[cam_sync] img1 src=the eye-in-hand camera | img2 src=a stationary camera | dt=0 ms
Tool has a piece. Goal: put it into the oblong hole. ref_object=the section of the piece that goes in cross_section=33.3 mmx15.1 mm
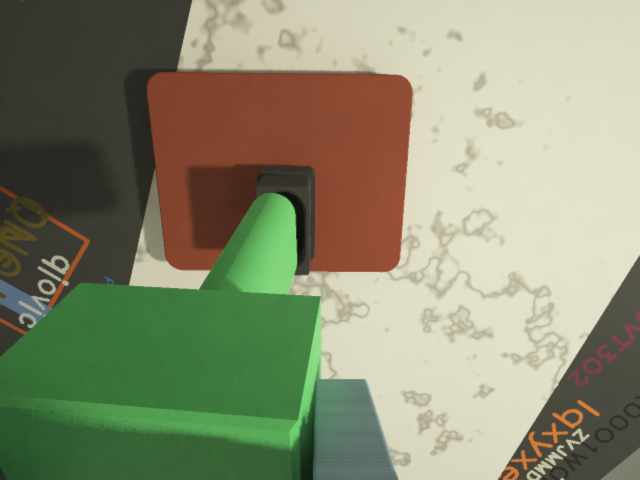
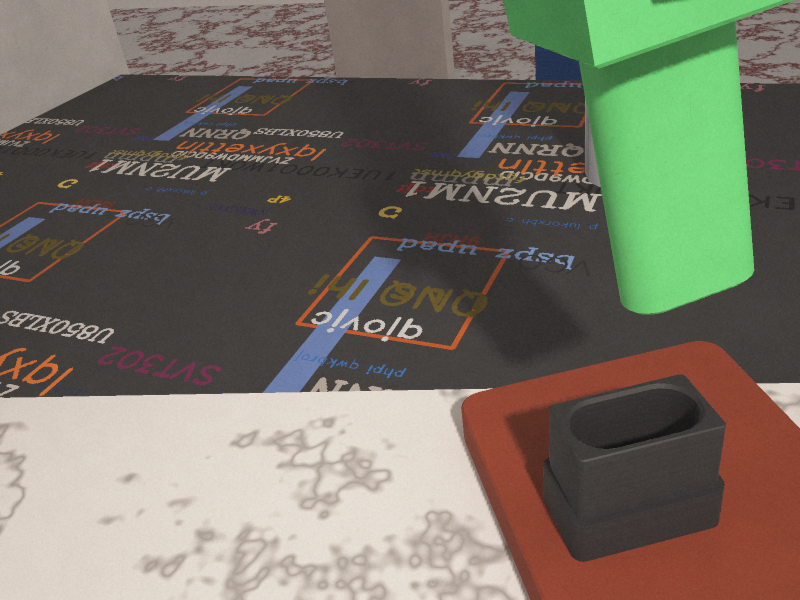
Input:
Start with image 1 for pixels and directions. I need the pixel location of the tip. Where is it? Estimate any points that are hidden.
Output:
[275, 236]
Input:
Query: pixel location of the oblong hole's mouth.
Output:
[283, 232]
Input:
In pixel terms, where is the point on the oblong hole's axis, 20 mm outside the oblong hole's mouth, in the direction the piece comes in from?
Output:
[279, 248]
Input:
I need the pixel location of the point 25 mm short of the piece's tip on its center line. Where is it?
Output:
[258, 274]
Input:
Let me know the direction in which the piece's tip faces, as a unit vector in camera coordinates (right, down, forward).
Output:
[0.11, -0.46, 0.88]
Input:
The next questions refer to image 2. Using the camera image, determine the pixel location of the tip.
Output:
[686, 287]
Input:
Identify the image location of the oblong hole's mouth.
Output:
[634, 414]
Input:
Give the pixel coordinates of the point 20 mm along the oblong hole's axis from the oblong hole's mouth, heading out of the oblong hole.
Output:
[638, 357]
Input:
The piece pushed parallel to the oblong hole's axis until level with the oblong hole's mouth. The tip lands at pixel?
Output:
[675, 406]
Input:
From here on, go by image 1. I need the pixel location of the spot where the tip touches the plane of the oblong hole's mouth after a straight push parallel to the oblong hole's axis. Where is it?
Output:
[283, 207]
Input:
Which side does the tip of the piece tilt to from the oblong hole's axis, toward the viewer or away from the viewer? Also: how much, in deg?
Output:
10 deg toward
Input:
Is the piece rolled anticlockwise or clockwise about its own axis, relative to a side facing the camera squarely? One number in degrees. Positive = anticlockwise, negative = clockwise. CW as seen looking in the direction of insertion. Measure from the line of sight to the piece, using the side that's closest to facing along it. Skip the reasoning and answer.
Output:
24
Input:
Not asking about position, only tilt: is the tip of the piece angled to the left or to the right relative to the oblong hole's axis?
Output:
Right
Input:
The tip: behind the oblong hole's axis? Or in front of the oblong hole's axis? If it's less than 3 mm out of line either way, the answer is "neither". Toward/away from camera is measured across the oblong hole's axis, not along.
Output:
In front
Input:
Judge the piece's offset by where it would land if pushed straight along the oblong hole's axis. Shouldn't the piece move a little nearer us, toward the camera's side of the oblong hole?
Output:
No
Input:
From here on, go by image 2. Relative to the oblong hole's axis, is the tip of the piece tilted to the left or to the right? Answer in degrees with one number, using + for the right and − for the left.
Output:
10
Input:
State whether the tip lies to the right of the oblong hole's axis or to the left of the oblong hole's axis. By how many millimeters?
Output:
10 mm right
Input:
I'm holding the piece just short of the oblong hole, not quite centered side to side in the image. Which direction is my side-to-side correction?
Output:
Leftward.
